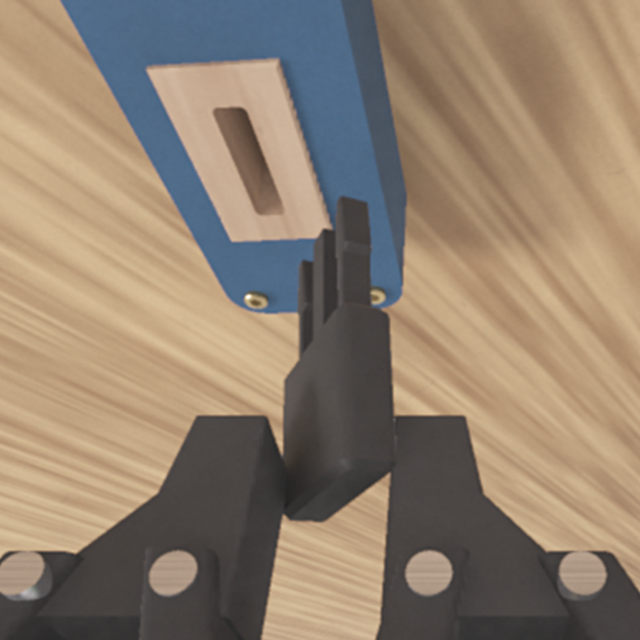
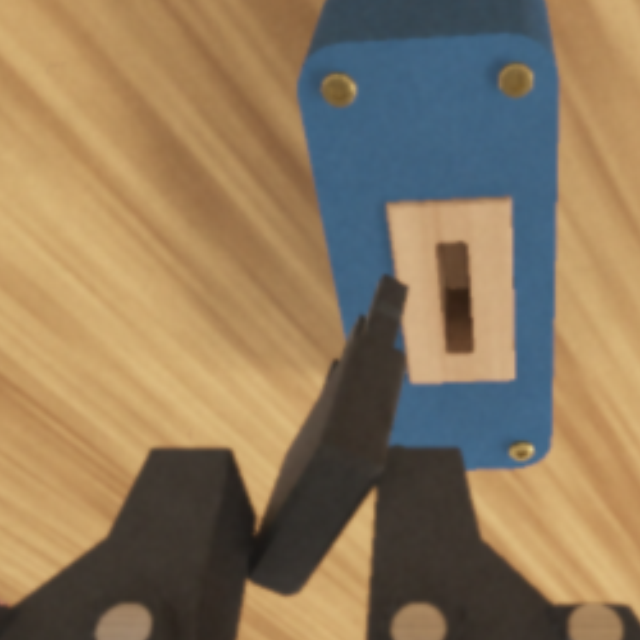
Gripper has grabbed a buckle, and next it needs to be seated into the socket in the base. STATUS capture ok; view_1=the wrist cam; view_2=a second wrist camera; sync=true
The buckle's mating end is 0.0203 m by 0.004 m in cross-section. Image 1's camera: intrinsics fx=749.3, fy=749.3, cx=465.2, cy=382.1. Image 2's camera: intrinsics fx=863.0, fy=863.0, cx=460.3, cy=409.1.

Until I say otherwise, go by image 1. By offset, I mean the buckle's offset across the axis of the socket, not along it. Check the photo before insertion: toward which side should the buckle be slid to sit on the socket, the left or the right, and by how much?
The left, 12.5 mm
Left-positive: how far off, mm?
-12.5 mm
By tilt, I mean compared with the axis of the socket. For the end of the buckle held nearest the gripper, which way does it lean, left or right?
right
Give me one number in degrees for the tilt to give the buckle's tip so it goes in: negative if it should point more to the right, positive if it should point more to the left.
-6°
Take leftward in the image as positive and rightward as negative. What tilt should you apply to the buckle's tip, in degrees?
-6°
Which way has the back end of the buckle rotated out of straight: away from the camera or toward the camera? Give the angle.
Away from the camera, 4°
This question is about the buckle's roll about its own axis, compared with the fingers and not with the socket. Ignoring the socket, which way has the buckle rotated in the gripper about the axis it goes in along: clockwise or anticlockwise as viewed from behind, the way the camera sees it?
clockwise
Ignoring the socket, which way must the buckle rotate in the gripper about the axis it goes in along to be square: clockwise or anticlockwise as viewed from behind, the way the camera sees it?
anticlockwise
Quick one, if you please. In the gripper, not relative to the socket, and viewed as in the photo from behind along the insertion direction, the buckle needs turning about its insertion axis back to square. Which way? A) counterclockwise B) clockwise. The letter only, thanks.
A
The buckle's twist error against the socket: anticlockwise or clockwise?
The twist error is clockwise.
